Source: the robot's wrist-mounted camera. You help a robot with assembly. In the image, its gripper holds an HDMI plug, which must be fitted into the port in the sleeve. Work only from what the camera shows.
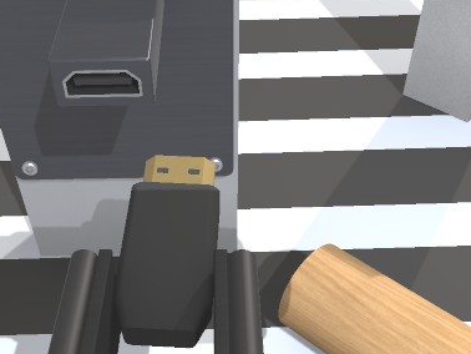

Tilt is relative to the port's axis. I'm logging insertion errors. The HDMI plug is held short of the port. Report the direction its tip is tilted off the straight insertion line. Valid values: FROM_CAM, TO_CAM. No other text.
TO_CAM
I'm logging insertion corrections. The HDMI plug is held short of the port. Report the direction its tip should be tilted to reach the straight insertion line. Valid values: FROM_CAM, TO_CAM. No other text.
FROM_CAM
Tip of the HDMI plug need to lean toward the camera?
No
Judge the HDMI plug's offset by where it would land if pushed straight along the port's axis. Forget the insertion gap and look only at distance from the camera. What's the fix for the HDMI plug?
Move it toward the camera.
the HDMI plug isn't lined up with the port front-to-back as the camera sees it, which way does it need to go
forward, toward the camera
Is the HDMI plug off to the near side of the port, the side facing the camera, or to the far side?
far
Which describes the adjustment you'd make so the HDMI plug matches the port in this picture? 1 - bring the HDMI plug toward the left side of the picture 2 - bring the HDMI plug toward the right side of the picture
1
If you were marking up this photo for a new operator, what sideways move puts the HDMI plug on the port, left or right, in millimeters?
Left, 17.2 mm
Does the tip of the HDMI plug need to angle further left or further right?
Further left
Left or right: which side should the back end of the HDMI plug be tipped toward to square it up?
Right
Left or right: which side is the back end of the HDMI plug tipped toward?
Left
